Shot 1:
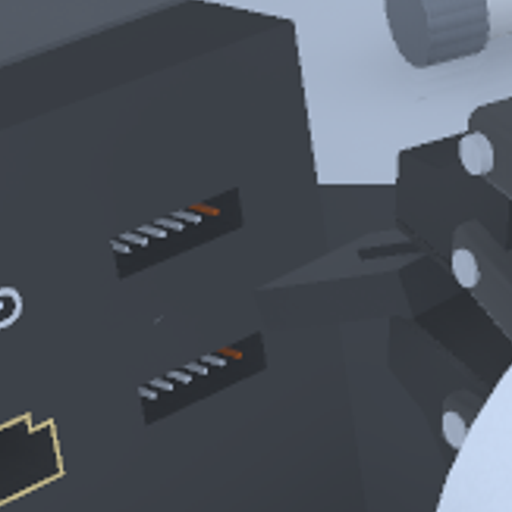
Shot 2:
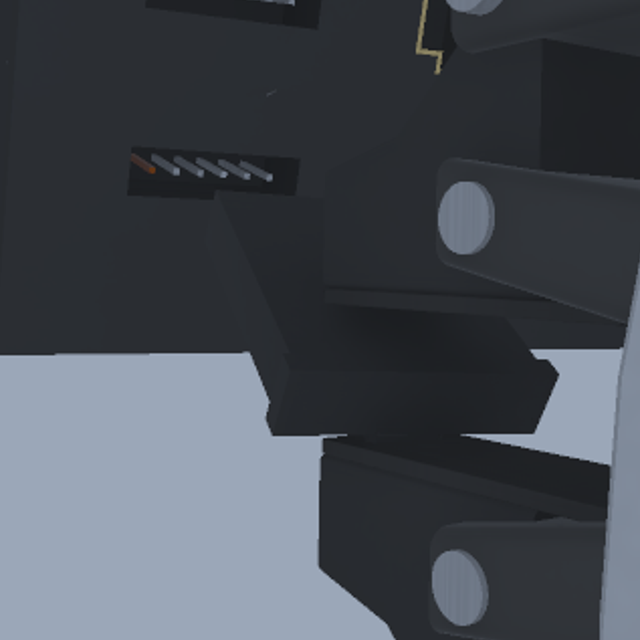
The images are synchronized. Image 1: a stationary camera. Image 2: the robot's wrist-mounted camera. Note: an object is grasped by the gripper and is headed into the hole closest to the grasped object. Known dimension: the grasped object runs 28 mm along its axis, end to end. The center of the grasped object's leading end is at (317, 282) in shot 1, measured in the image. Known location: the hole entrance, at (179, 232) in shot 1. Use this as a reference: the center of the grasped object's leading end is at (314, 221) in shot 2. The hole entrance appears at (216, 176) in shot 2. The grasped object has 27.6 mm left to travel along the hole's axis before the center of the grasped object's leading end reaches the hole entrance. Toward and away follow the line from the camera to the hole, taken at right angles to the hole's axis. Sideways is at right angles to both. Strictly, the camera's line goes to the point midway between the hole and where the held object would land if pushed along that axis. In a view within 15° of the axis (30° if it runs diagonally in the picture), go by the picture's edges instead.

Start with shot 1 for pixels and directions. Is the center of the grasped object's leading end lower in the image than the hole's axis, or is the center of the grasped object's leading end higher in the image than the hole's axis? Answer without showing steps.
Lower
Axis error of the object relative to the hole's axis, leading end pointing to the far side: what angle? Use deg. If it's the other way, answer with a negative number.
6
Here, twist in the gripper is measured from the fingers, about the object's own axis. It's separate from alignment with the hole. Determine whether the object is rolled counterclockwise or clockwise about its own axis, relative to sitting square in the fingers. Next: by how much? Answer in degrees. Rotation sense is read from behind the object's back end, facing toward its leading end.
Clockwise, 2°
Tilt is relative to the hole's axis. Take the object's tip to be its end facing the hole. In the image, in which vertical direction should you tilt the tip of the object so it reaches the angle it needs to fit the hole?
Up
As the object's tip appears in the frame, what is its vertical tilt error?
Tip tilted down
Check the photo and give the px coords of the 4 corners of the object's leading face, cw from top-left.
(250, 291), (367, 233), (381, 273), (265, 332)
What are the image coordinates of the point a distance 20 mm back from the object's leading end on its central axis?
(424, 266)
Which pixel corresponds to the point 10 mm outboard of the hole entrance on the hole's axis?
(228, 247)
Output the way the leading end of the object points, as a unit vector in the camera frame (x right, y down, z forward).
[-0.74, 0.08, 0.67]
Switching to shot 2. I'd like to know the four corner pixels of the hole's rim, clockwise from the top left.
(131, 146), (300, 158), (294, 204), (127, 195)
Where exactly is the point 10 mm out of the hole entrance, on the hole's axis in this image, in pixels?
(245, 193)
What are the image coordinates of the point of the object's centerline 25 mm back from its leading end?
(406, 380)
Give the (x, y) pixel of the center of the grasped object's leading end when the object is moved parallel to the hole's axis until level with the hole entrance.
(219, 169)
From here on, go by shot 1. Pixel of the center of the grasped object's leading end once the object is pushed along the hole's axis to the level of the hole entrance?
(178, 239)
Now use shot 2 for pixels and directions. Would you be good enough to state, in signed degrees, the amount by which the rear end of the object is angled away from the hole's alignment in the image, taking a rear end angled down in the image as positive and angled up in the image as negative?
+17°
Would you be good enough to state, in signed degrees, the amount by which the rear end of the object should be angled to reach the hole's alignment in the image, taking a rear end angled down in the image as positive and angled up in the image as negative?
-17°
